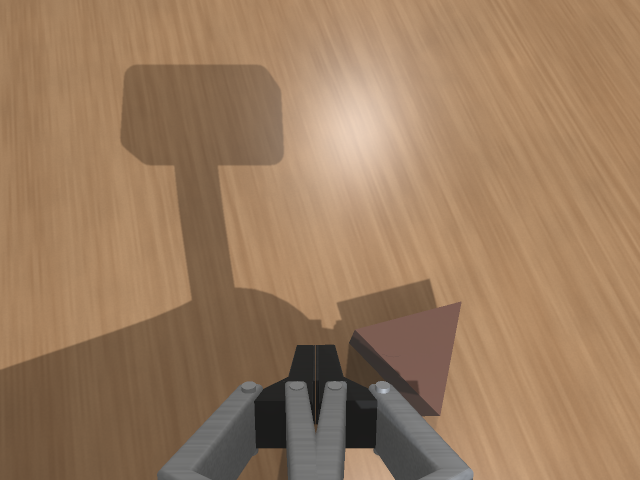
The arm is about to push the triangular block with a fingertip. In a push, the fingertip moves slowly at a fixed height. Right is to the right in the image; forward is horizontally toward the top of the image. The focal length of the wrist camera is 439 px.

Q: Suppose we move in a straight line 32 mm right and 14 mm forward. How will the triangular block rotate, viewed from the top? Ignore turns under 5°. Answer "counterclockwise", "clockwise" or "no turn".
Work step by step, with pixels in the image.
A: The push goes from (315, 364) to (394, 328).
In the image, it goes mostly right.
The center of mass is at (410, 352).
The push's line passes above the center of mass.
Pushing right, above the center of mass, turns it clockwise.
Answer: clockwise
